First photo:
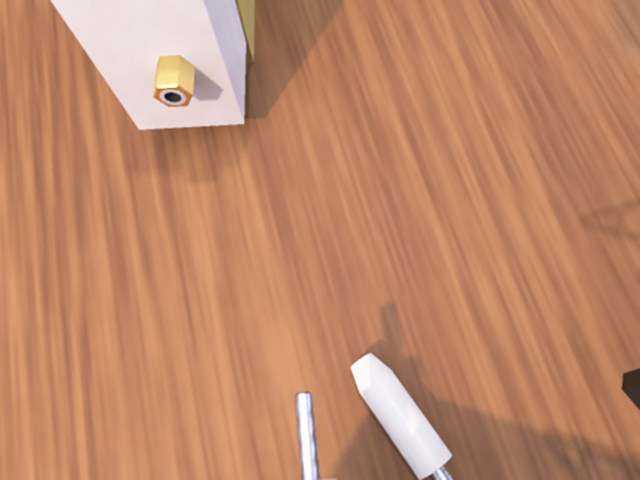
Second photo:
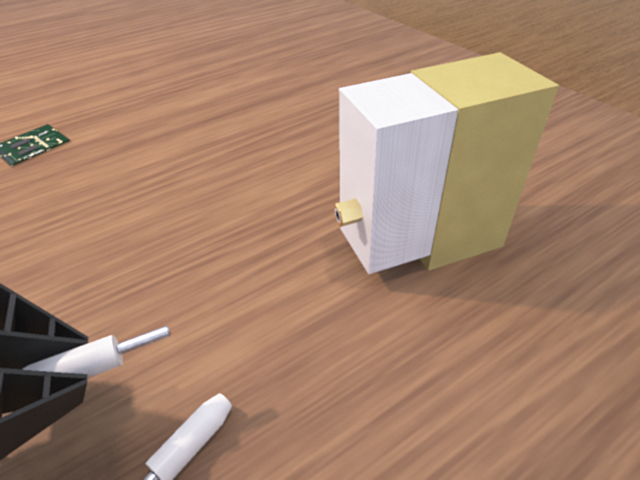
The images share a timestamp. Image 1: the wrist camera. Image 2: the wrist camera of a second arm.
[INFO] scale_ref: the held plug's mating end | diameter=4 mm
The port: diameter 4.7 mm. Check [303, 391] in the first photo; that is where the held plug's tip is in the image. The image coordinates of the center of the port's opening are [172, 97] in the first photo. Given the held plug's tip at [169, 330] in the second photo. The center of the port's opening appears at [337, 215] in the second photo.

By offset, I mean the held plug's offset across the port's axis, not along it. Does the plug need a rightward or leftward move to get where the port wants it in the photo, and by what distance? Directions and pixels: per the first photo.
Leftward, 33 mm

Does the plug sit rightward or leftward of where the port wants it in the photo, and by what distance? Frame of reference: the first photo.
Rightward, 33 mm

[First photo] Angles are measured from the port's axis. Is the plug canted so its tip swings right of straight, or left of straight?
Left

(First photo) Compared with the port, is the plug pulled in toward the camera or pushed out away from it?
Pulled in

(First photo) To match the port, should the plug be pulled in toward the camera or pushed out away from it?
Pushed out

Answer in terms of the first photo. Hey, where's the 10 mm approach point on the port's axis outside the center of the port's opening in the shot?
[170, 128]

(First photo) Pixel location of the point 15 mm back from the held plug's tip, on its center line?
[309, 467]

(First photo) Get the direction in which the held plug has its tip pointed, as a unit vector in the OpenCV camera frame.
[-0.10, -0.93, 0.35]

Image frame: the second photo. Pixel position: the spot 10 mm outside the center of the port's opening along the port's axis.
[316, 221]

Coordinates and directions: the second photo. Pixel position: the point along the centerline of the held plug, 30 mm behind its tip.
[80, 363]

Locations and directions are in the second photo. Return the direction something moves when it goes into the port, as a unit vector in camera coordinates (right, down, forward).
[0.94, -0.27, 0.23]

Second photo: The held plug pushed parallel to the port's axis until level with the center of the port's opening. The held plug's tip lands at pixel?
[370, 267]

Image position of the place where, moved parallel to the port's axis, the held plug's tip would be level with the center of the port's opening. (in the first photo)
[297, 91]

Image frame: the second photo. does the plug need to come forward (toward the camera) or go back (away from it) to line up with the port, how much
back, 23 mm

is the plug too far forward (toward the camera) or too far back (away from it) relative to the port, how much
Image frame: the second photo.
too far forward, 23 mm
